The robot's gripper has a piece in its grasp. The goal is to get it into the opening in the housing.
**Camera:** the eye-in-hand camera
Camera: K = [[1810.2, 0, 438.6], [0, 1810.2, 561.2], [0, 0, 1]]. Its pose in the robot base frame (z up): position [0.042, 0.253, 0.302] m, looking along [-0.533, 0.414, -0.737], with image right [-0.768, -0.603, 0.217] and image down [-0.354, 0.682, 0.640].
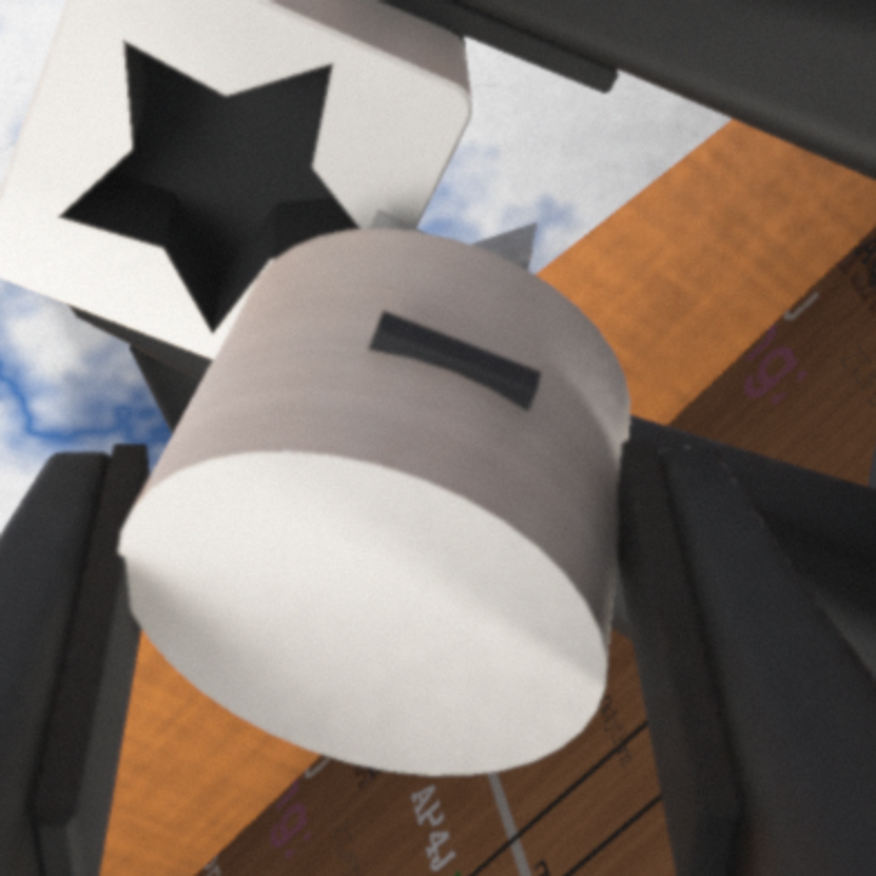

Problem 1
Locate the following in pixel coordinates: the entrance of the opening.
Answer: (221, 185)
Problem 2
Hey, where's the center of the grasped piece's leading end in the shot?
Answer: (454, 312)
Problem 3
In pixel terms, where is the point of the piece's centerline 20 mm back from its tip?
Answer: (422, 418)
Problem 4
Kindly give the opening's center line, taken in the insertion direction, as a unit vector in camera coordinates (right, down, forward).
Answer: [-0.03, -0.58, 0.81]
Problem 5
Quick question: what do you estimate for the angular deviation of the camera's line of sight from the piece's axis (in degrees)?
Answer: 25
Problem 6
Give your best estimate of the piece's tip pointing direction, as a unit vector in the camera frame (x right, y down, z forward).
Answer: [0.13, -0.53, 0.84]
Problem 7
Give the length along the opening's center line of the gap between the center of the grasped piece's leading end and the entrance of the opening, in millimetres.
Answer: 2.3
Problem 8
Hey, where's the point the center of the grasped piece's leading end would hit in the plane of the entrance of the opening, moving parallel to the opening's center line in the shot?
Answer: (453, 300)
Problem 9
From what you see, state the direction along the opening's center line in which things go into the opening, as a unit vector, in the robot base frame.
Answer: [-0.21, -0.04, -0.98]
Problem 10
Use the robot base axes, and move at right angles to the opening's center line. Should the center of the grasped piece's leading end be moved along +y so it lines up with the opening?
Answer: yes
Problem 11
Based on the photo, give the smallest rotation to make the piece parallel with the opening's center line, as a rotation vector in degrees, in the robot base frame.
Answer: [3, -9, 0]
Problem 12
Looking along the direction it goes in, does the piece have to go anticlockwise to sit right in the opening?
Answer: No
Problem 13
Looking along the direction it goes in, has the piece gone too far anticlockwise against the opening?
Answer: Yes
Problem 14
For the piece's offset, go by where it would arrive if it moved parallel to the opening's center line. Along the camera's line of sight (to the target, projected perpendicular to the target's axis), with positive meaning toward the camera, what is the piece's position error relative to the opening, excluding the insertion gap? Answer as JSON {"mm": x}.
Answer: {"mm": -9.9}
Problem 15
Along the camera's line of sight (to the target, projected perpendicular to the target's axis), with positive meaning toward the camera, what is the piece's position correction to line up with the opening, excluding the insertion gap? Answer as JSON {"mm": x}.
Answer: {"mm": 9.9}
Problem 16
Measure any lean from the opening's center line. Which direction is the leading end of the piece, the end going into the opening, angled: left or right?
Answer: right
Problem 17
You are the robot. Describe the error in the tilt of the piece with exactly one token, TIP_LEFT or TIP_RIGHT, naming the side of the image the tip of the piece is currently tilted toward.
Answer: TIP_RIGHT
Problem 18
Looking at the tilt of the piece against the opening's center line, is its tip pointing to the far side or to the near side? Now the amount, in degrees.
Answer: 3 degrees to the far side
